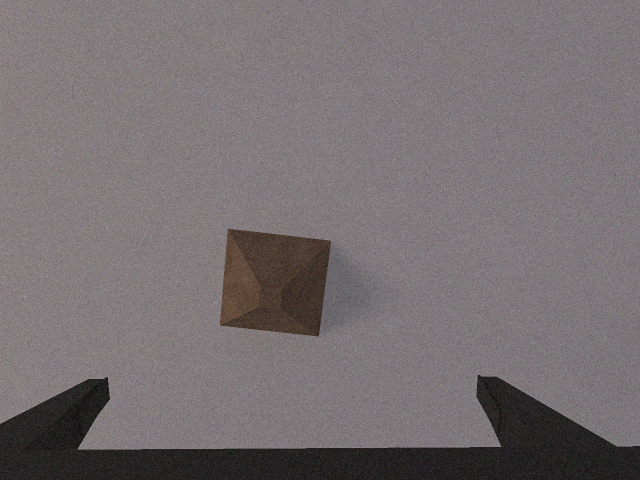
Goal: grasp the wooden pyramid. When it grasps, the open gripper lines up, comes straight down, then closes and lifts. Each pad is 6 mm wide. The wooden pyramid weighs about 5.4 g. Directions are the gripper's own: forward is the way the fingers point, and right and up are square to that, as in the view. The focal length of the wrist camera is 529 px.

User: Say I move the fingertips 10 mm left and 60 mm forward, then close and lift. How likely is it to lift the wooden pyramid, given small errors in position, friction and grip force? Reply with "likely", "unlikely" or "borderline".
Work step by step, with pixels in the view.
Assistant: Open fingertips: (147, 301) and (396, 300)
Their height above the table: 12 mm
Way in: clear.
The fingers overlap it by 4 mm from their tips.
They meet a corner or a slope.
That's too steep for friction to hold.
Answer: unlikely
